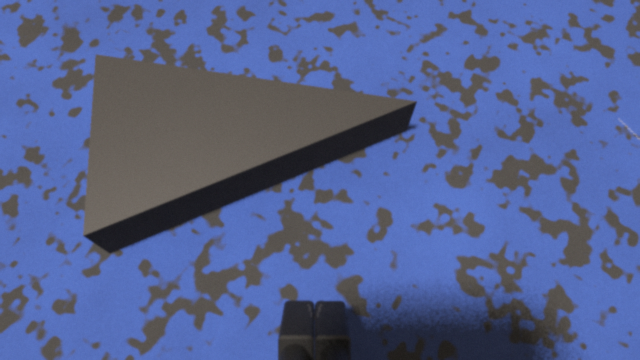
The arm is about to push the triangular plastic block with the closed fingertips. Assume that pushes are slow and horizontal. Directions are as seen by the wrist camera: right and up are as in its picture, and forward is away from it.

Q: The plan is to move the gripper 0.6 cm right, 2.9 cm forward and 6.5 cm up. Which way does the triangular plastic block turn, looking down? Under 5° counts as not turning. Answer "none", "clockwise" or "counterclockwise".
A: counterclockwise

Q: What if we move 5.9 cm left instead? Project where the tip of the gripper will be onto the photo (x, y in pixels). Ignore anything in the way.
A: (72, 351)
